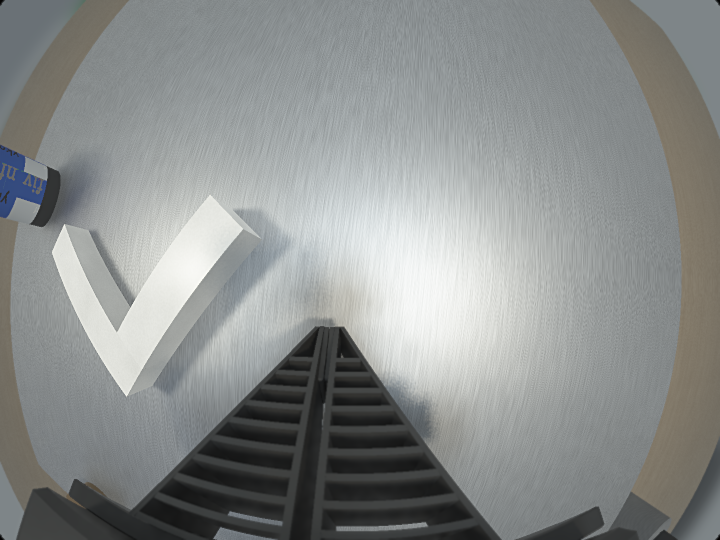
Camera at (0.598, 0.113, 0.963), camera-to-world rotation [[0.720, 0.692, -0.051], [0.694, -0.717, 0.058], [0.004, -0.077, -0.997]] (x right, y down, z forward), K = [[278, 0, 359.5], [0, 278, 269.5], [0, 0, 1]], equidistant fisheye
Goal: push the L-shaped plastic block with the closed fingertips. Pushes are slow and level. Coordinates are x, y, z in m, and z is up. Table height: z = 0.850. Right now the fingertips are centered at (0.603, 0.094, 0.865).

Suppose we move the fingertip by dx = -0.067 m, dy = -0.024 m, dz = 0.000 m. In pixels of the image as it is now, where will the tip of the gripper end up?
(177, 260)

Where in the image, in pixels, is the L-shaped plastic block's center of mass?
(127, 296)

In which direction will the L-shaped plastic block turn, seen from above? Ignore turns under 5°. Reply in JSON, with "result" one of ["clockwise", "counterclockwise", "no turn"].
{"result": "counterclockwise"}
